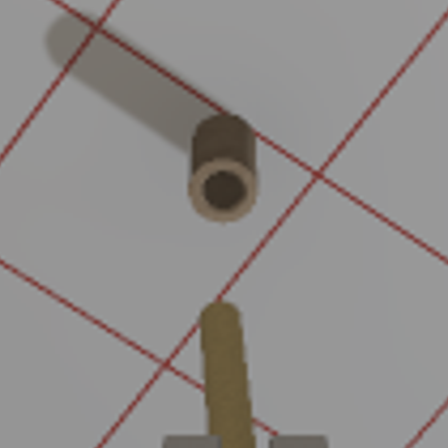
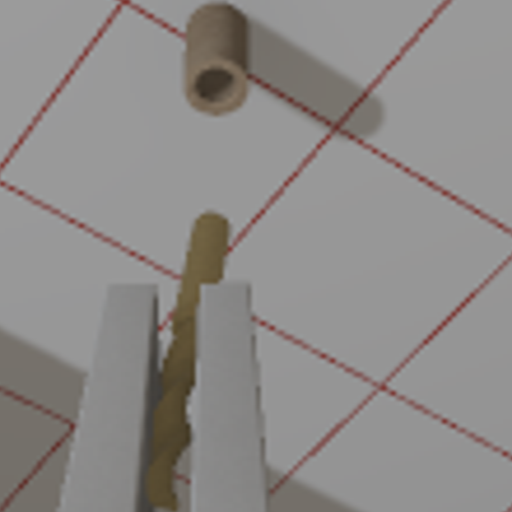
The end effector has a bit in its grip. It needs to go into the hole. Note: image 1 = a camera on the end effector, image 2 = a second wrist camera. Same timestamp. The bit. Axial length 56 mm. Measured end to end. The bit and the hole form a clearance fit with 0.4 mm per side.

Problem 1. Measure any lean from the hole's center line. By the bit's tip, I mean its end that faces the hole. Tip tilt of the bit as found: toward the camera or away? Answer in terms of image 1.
As found, the tip is tilted 8° toward the camera.
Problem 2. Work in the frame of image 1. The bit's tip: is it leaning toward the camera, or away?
toward
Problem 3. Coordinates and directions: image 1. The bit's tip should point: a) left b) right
b
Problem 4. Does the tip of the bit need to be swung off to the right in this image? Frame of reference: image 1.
Yes.
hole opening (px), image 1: x=222, y=191
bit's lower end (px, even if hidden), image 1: x=219, y=315
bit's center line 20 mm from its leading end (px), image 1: x=231, y=435
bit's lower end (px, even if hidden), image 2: x=212, y=227
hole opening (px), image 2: x=216, y=87
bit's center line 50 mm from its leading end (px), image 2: x=166, y=459
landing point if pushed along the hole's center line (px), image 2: x=215, y=88
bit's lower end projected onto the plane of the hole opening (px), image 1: x=223, y=191
